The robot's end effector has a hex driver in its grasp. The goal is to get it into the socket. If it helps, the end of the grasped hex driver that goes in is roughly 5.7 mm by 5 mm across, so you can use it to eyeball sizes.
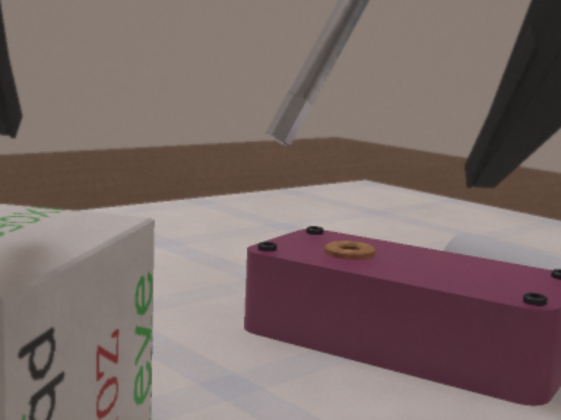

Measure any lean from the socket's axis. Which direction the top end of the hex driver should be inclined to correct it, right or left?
It should be inclined to the left.
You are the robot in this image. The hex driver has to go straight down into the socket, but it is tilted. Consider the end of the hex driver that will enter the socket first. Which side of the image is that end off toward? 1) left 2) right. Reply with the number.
1
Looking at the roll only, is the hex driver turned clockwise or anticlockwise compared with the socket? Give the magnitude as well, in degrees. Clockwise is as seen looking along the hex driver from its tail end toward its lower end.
0°
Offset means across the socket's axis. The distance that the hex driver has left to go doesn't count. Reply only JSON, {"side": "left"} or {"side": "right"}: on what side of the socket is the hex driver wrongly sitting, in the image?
{"side": "left"}
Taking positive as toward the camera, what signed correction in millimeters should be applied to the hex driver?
-41.3 mm
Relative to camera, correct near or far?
Far
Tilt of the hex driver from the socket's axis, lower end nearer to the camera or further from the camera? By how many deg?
13° nearer
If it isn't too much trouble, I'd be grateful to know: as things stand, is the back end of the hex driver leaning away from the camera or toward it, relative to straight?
Away
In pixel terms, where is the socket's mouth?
(350, 246)
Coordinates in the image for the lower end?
(277, 140)
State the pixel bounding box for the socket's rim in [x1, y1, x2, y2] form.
[338, 243, 361, 249]
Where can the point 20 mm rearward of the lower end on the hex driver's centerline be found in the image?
(323, 55)
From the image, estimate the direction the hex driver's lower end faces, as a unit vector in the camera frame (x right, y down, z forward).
[-0.48, 0.88, -0.02]
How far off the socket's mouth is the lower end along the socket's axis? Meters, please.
0.0318 m
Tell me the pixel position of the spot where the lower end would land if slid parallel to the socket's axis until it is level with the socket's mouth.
(270, 288)
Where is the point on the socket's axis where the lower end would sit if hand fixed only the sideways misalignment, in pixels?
(357, 126)
